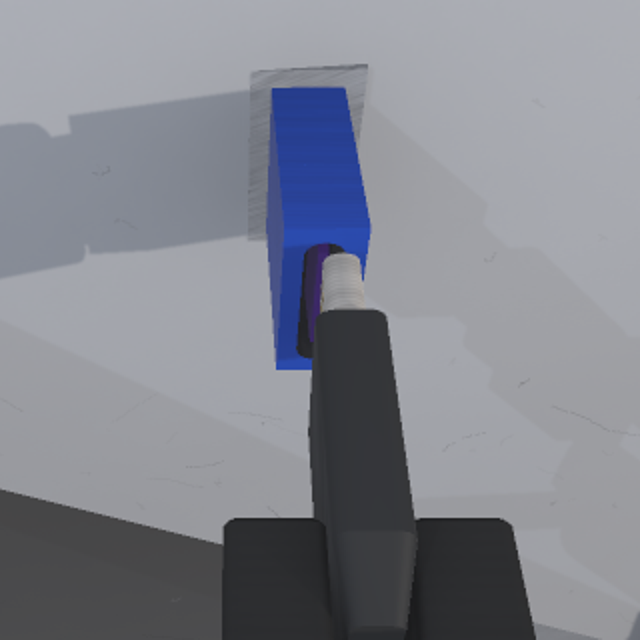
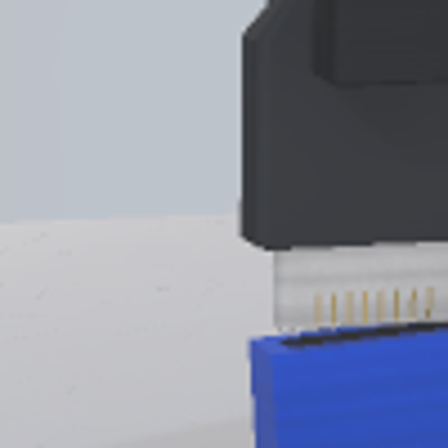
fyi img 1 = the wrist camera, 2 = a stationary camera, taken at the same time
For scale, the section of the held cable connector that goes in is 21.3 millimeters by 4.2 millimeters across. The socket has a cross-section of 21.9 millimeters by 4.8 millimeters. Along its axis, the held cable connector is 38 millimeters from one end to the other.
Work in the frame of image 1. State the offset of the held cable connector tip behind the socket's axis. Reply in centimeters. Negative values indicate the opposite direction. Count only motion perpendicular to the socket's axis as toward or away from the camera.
-0.03
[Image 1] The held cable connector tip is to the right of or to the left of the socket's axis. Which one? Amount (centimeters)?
0.20 cm right
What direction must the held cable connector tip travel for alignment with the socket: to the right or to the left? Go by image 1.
Left
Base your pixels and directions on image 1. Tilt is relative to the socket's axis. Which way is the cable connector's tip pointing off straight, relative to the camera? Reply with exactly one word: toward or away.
toward
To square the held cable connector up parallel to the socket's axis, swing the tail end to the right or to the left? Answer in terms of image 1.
Right
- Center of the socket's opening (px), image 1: (319, 304)
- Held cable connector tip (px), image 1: (337, 306)
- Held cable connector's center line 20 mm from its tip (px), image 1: (352, 466)
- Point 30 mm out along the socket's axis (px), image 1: (349, 551)
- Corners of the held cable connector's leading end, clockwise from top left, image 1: (323, 252), (361, 251), (349, 354), (316, 354)
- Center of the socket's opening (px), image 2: (378, 332)
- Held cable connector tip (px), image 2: (367, 322)
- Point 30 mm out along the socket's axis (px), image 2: (362, 62)
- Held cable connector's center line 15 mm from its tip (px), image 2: (369, 188)
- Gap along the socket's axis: 0.08 cm
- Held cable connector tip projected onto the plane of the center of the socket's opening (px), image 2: (367, 330)
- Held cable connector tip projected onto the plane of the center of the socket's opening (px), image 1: (336, 301)
